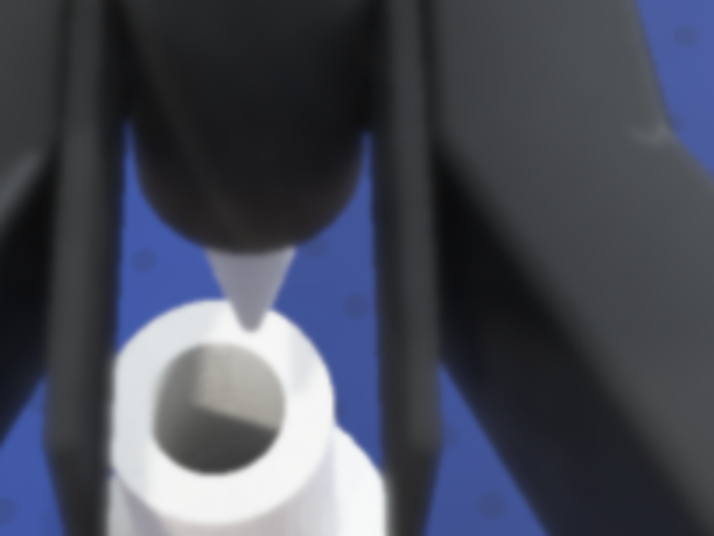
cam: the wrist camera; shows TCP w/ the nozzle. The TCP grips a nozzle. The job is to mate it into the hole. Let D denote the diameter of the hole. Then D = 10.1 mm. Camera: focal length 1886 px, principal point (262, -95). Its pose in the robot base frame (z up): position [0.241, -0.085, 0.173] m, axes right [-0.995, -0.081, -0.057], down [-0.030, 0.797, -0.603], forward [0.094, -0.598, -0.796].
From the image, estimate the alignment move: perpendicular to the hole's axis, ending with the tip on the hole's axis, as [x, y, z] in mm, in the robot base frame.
[3.0, 1.5, 0.0]
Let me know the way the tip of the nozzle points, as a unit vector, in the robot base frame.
[0.06, 0.01, -1.00]
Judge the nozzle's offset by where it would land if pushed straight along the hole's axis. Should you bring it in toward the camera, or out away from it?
In toward the camera
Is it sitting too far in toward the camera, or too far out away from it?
Too far out away from it
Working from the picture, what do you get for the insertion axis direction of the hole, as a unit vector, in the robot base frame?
[0.00, 0.00, -1.00]
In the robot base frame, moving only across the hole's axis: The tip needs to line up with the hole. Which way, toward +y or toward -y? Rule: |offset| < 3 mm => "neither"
neither
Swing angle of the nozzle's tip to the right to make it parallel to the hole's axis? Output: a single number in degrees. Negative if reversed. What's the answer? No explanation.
3
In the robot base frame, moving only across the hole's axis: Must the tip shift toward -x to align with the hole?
no
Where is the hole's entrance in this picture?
(216, 407)
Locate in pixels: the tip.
(250, 321)
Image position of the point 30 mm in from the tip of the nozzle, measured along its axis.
(247, 81)
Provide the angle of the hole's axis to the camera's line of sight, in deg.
23°
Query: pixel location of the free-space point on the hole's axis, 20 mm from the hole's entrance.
(192, 282)
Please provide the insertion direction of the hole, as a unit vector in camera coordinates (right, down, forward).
[0.06, 0.60, 0.80]
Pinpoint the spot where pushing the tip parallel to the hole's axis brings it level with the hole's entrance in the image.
(260, 389)
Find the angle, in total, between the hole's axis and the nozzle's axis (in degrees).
3°
